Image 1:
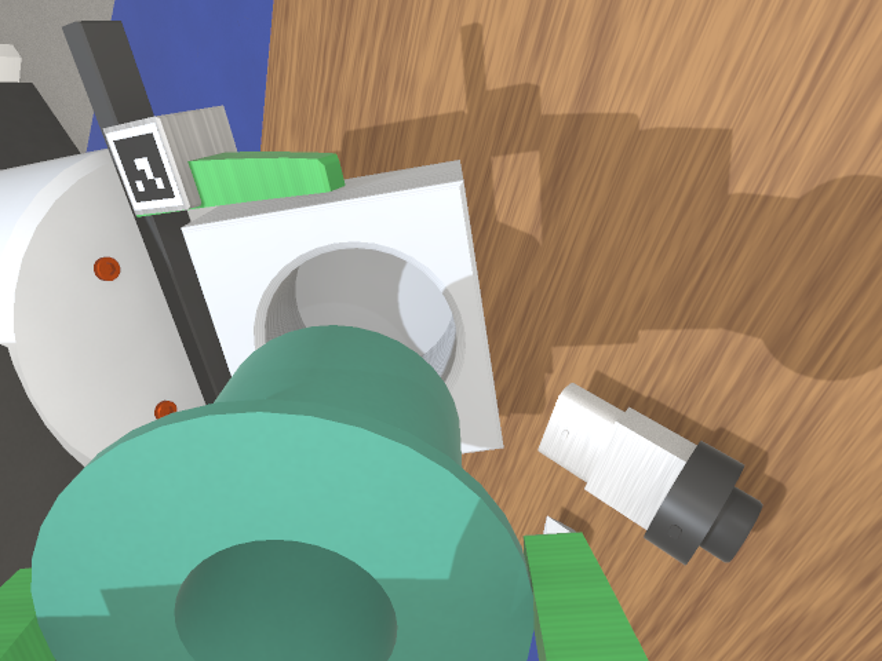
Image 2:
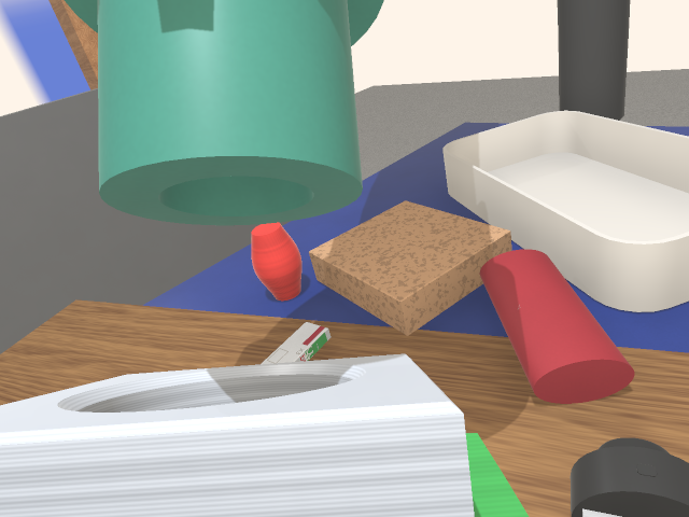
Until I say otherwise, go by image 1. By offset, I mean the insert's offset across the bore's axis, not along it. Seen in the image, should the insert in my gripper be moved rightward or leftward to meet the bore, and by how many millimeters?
Leftward, 1 mm
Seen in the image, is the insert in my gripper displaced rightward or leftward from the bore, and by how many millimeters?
Rightward, 1 mm
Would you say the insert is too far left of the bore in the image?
No
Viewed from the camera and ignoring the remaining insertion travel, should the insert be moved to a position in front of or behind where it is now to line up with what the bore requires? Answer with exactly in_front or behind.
in_front
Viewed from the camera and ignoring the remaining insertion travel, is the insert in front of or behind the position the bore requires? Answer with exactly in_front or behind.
behind
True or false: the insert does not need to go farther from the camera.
True
